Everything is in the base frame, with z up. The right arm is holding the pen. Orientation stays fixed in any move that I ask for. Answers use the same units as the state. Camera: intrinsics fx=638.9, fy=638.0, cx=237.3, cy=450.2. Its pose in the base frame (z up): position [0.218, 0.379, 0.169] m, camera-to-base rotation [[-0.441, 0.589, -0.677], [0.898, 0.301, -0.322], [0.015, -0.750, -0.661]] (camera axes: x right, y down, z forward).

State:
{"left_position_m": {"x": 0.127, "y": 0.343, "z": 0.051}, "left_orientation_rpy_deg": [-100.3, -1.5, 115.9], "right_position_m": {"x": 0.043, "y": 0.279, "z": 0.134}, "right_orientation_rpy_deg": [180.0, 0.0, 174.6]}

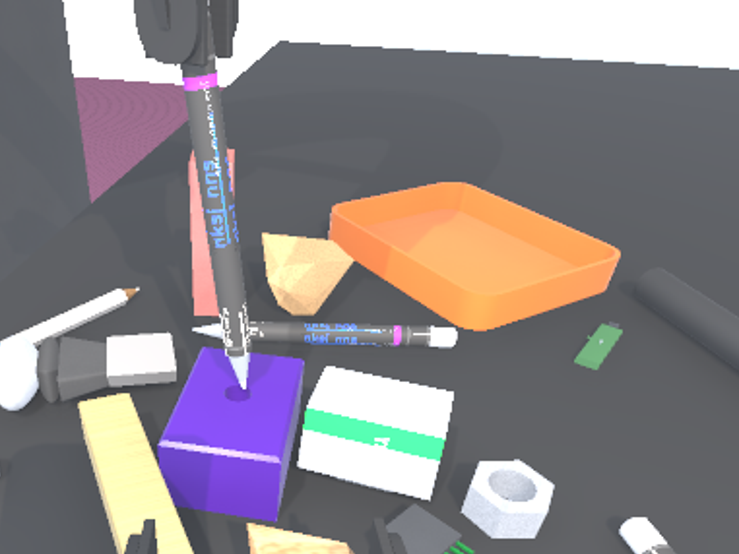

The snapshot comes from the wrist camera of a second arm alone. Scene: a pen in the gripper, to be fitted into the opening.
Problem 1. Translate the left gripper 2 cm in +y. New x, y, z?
{"x": 0.127, "y": 0.363, "z": 0.051}
